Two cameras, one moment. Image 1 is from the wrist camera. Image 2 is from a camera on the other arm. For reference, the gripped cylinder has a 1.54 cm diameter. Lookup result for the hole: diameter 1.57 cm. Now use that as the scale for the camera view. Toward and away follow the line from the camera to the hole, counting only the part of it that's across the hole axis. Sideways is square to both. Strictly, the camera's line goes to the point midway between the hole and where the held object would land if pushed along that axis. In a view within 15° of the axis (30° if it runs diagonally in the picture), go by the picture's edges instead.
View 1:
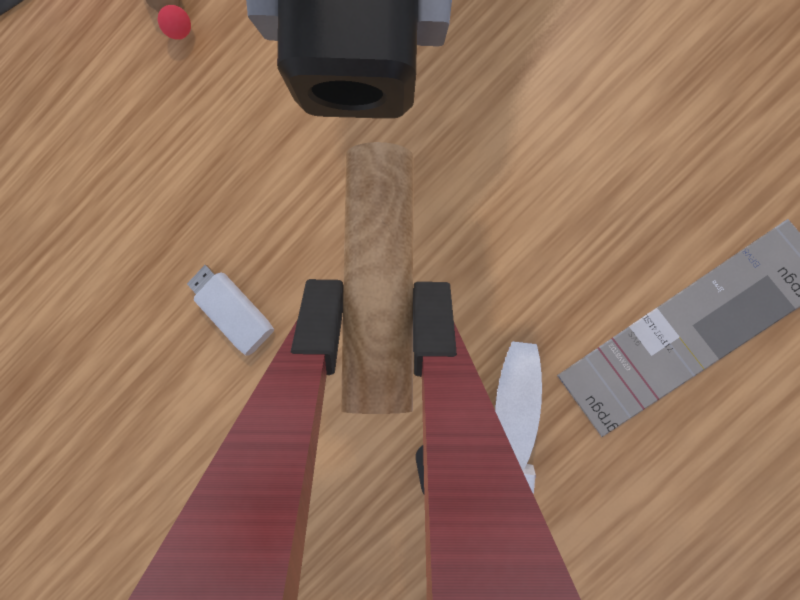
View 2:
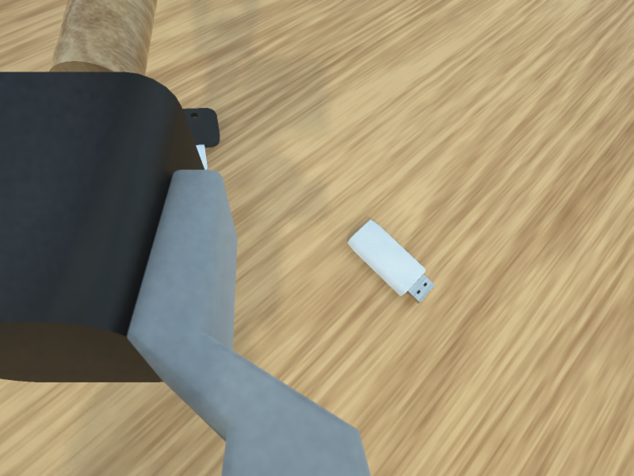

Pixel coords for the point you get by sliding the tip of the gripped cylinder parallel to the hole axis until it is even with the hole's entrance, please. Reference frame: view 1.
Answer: (380, 102)

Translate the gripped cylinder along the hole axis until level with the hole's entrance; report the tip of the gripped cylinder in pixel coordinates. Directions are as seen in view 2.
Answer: (77, 143)

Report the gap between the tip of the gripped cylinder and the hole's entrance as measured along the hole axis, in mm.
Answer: 12 mm

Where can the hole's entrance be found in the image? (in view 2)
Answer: (112, 129)

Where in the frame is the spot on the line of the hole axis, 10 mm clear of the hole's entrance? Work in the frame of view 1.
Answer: (346, 142)

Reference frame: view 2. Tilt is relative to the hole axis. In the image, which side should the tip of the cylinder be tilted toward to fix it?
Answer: Left

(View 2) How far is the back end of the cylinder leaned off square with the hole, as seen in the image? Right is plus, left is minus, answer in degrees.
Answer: -5°

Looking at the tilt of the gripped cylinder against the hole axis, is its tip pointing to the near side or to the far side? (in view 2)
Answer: Far side

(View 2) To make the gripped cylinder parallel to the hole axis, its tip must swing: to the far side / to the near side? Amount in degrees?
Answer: Near side, 6 degrees

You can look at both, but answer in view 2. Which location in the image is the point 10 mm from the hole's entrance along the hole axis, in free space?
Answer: (125, 86)

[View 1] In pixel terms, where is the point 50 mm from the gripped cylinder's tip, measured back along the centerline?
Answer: (377, 378)

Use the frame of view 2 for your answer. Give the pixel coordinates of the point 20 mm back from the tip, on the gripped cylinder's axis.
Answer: (113, 11)

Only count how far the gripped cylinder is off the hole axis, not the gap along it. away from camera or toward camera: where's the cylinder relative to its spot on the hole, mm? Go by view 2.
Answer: away from camera, 7 mm

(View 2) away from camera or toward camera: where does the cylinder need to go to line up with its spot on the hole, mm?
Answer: toward camera, 7 mm

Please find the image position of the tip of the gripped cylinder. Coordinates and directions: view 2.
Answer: (95, 92)

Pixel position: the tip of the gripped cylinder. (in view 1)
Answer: (379, 156)

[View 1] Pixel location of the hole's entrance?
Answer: (347, 96)
